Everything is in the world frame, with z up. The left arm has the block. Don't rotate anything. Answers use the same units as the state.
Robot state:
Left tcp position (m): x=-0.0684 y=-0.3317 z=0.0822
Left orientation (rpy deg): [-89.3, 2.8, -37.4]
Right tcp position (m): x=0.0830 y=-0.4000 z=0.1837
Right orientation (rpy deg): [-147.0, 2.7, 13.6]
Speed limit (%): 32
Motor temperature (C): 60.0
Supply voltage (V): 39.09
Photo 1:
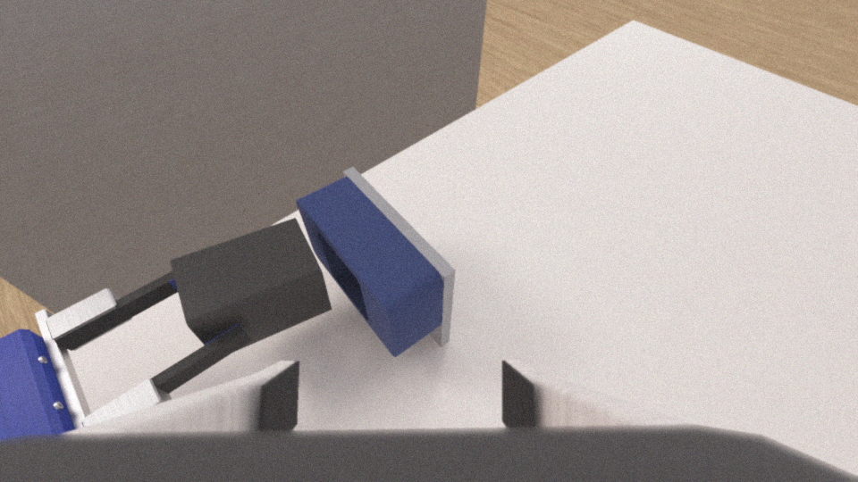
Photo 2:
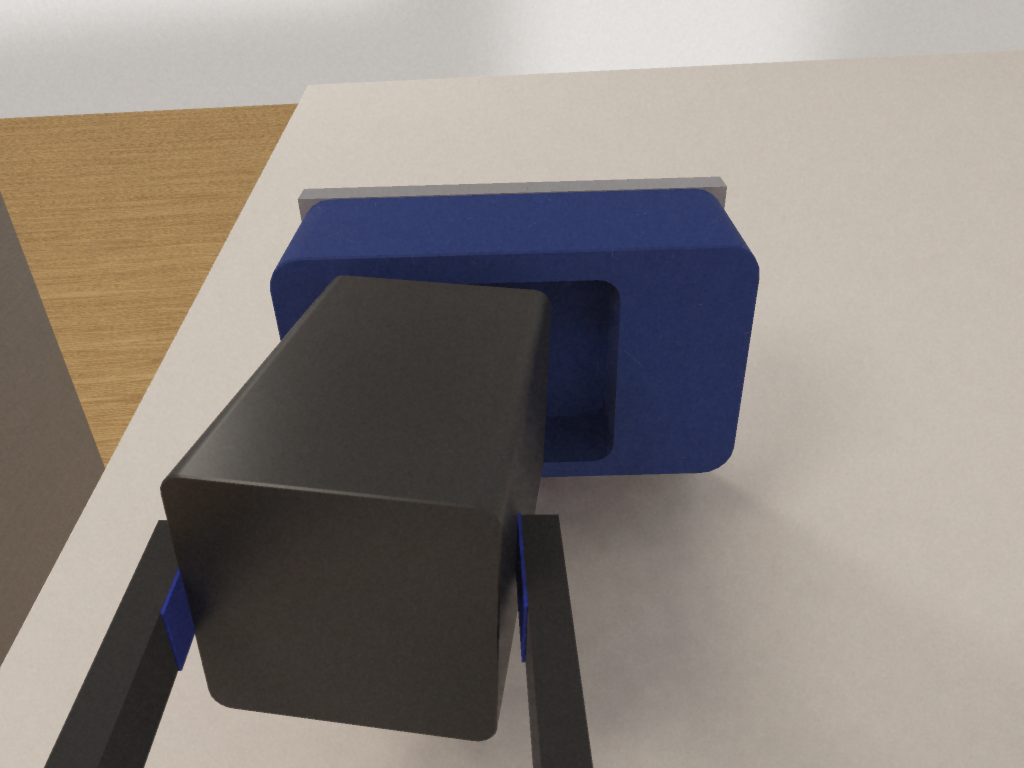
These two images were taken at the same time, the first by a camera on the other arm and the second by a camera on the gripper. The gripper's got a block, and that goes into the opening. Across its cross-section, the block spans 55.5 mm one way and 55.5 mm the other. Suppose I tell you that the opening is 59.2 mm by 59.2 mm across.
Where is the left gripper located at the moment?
x=-0.0684 y=-0.3317 z=0.0822
